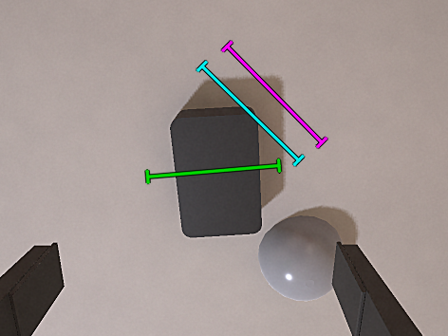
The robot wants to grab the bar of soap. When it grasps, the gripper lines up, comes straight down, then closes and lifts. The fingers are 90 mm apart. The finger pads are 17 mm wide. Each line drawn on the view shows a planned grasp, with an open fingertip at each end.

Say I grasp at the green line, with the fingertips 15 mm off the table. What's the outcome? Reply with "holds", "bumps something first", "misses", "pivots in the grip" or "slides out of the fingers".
holds
